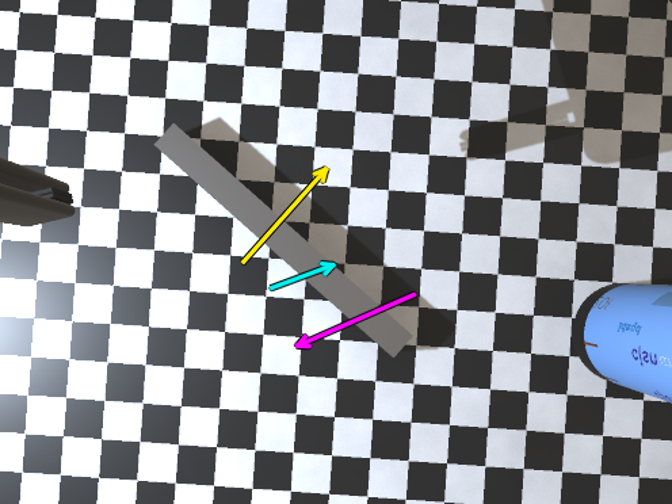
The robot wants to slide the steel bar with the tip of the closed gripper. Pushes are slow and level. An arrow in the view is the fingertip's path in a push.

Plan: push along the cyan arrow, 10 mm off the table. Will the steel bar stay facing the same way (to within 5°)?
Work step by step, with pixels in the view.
The push goes from [271, 288] to [333, 264].
In the view, it goes mostly right.
The center of mass is at [283, 241].
The push's line passes below the center of mass.
Pushing right, below the center of mass, turns it counterclockwise.
Answer: No
